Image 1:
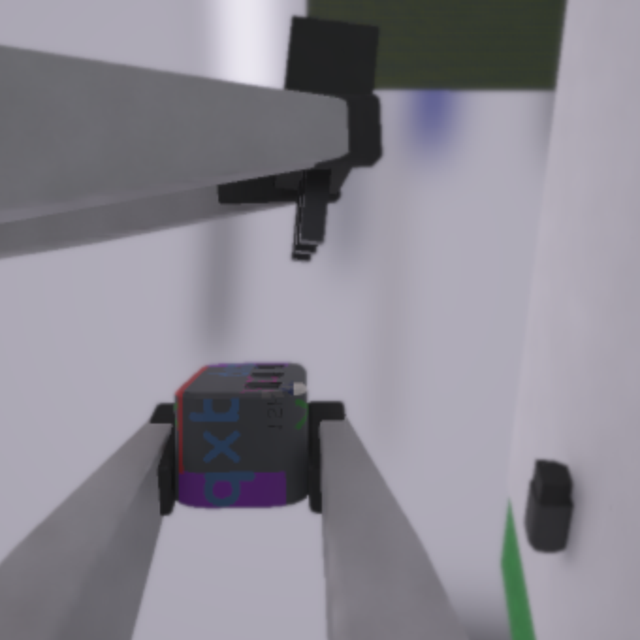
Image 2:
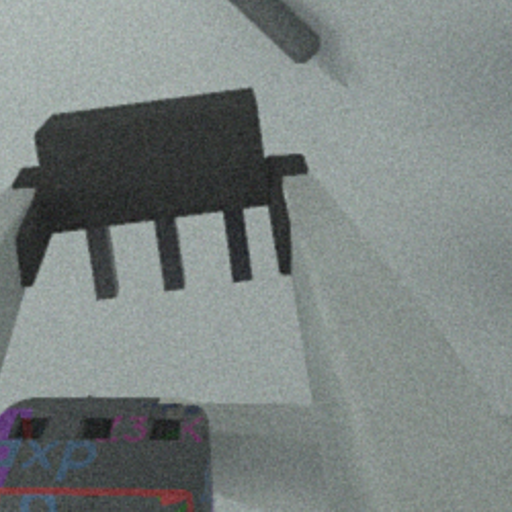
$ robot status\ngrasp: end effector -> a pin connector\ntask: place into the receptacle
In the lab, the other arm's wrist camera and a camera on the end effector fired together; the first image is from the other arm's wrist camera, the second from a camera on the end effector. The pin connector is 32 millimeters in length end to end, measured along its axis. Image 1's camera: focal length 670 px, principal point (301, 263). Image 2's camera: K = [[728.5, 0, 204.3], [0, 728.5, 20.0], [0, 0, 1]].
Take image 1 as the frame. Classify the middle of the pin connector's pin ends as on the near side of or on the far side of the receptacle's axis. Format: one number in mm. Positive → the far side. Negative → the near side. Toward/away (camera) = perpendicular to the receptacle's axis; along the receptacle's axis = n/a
-14.4
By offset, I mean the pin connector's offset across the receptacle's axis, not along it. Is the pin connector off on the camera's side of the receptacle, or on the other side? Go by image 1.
the camera's side
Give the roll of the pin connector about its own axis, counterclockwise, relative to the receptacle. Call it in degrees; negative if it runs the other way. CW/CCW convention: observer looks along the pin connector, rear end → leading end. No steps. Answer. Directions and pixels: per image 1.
+4
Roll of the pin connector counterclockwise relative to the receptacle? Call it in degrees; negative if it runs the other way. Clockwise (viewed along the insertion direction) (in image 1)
+4
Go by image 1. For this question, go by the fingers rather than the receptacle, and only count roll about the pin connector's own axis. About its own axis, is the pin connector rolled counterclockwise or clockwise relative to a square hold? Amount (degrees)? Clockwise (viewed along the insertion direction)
0°
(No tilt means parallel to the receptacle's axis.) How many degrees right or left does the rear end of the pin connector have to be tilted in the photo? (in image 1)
6° left.
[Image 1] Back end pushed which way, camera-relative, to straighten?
Toward the camera.
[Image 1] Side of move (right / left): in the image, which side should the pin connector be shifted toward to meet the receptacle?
Left
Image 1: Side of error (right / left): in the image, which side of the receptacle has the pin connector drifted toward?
Right
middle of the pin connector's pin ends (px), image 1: (305, 252)
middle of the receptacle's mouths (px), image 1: (267, 374)
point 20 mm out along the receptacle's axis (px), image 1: (265, 269)
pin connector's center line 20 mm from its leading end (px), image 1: (316, 137)
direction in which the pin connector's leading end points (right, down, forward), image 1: [-0.10, 0.99, -0.12]
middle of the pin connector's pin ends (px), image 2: (175, 285)
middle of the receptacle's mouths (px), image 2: (97, 425)
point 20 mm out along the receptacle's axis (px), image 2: (87, 325)
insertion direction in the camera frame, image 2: [0.05, 0.97, 0.23]
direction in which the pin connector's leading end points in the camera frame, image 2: [0.14, 0.98, 0.11]
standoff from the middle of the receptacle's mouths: 22.5 mm
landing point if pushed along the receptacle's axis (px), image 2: (182, 394)
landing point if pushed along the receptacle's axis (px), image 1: (307, 386)
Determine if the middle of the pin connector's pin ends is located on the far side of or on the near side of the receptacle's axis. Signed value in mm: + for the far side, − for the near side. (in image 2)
+4.3
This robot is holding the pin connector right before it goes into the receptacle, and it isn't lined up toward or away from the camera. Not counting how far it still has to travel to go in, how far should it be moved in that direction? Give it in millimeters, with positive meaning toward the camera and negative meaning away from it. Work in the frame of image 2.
+4.3 mm
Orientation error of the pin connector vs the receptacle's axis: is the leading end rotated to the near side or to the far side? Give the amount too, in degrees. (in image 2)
near side, 7°
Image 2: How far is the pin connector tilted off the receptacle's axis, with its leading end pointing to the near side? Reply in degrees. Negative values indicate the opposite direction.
+7
